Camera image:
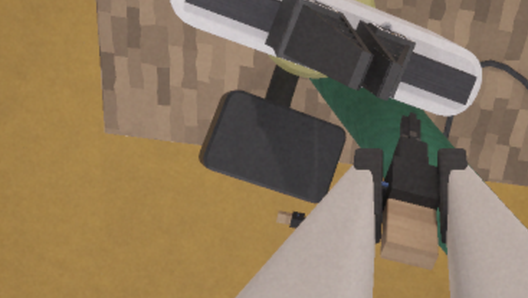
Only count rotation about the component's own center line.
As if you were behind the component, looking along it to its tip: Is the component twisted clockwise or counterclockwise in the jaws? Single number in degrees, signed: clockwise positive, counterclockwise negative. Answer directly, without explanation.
17.4
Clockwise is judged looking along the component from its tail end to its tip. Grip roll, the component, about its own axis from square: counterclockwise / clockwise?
clockwise
